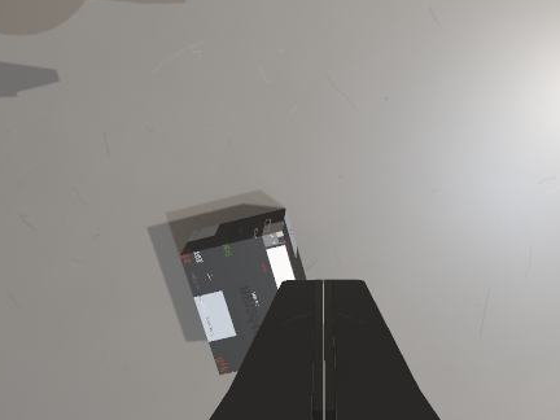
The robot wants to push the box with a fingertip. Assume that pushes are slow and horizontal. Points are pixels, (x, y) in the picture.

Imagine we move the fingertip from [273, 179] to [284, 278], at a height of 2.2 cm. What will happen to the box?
It slides, and turns clockwise by about 20° (seen from above).
